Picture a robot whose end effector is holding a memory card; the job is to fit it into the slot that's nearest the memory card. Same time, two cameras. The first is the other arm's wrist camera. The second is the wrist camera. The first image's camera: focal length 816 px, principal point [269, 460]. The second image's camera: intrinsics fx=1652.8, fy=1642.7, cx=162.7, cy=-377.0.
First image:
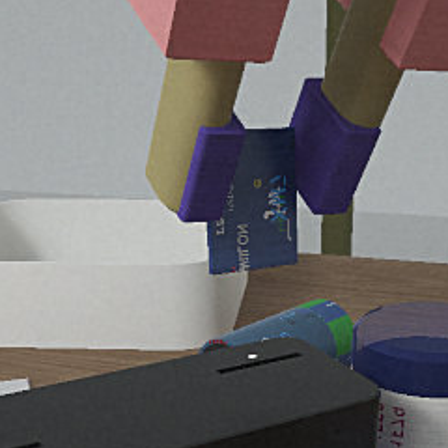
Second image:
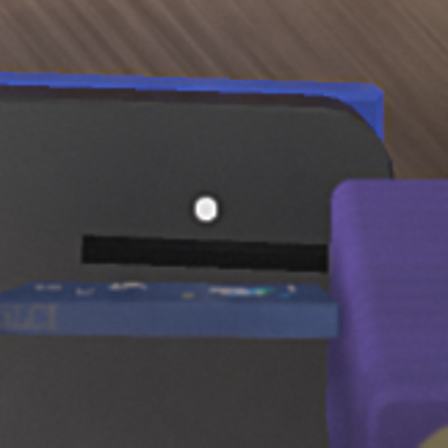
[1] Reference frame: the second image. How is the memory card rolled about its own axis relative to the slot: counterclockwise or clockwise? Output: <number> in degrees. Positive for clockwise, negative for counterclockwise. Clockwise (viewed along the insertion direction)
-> -1

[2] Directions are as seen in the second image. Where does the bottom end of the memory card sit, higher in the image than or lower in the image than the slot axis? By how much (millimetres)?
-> Lower, 0.1 mm

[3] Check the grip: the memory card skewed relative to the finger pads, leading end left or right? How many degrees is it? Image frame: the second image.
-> Right, 2°

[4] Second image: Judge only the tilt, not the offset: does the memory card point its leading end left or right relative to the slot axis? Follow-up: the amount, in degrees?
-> Left, 2°

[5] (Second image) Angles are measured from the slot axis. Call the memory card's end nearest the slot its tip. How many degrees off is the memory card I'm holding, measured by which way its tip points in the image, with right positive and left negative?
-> -2°

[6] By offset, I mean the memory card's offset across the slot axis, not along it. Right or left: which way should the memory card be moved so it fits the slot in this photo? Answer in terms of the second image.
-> right

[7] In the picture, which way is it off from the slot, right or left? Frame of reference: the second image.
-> left

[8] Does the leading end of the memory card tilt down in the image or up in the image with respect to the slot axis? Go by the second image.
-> Down

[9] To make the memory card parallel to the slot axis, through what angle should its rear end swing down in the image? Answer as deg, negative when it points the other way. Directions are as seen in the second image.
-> 6
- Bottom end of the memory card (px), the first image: [254, 268]
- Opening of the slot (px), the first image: [260, 362]
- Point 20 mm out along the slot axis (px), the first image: [259, 288]
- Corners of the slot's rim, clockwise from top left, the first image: [216, 370], [297, 352], [302, 355], [220, 373]
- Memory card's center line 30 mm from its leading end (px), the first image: [249, 138]
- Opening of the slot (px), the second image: [205, 254]
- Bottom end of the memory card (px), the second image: [174, 296]
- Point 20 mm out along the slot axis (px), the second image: [194, 285]
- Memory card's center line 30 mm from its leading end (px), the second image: [159, 317]
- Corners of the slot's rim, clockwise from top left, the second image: [83, 235], [329, 245], [329, 273], [82, 263]
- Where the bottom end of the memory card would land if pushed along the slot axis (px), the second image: [191, 255]
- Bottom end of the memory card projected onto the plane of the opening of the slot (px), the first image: [256, 363]
